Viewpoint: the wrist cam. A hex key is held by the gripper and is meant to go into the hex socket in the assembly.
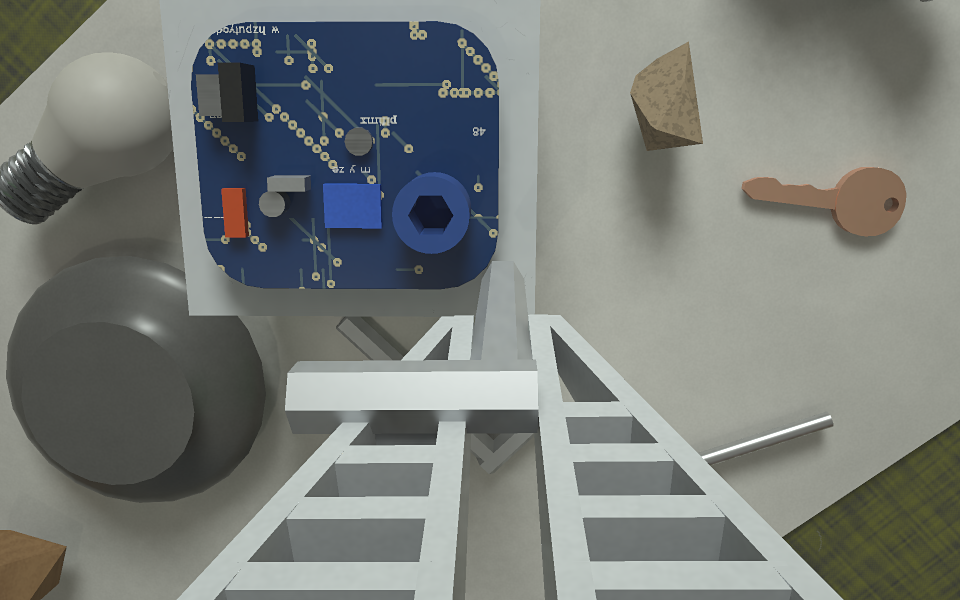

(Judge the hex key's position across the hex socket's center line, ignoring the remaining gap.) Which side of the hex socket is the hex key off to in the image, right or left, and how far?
Right, 13.1 mm

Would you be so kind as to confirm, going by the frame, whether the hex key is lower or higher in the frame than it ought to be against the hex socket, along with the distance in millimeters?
Lower, 10.9 mm

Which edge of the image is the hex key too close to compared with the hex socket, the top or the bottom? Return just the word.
bottom
